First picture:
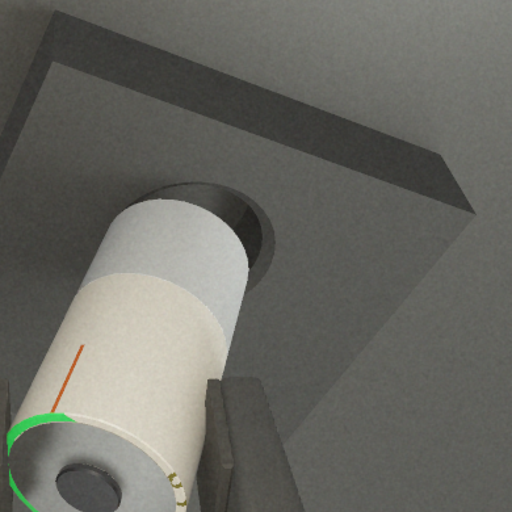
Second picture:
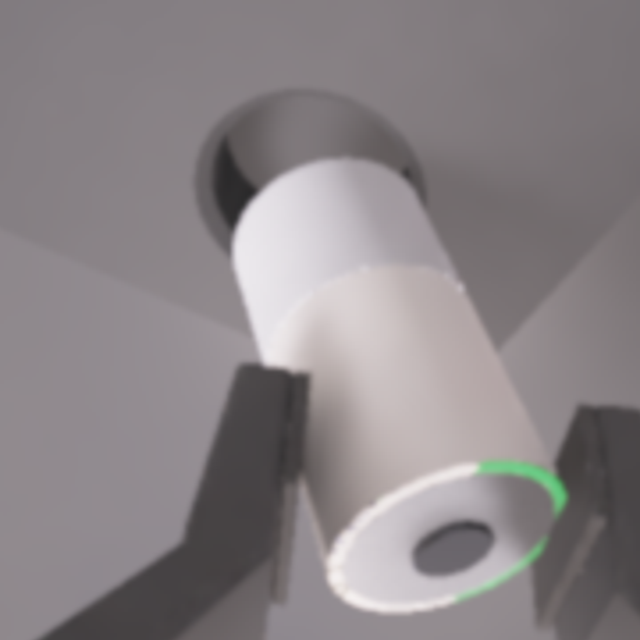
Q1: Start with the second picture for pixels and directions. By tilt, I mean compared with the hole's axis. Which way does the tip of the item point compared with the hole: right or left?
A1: Left

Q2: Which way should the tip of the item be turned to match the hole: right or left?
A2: Right

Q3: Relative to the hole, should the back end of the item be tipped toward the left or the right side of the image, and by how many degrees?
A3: Toward the left side, 18 degrees

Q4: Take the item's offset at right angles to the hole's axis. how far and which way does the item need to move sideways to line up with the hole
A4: 3 mm left

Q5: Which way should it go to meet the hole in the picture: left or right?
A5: Left

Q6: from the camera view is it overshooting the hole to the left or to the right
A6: to the right

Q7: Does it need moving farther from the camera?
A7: No.

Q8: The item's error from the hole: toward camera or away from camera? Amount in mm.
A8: Away from camera, 3 mm.
